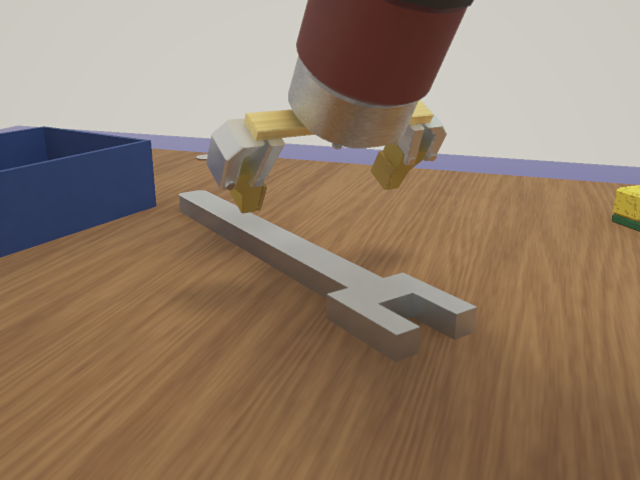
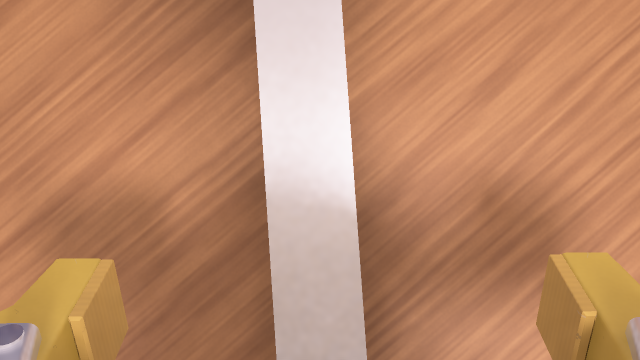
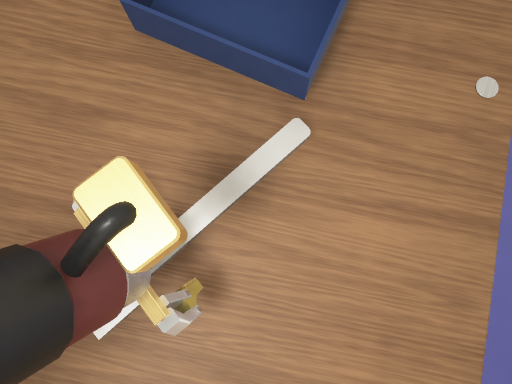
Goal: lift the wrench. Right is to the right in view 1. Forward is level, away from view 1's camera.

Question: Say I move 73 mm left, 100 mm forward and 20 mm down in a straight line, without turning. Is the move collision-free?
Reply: Yes
